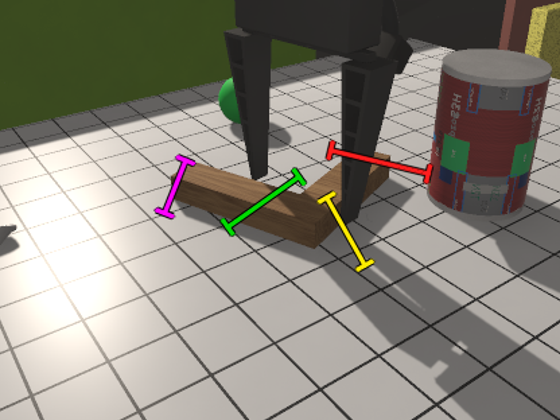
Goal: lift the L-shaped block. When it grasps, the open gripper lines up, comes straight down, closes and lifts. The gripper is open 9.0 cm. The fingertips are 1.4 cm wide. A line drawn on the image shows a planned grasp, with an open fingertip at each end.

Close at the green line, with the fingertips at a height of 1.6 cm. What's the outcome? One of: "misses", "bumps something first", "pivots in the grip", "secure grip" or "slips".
secure grip
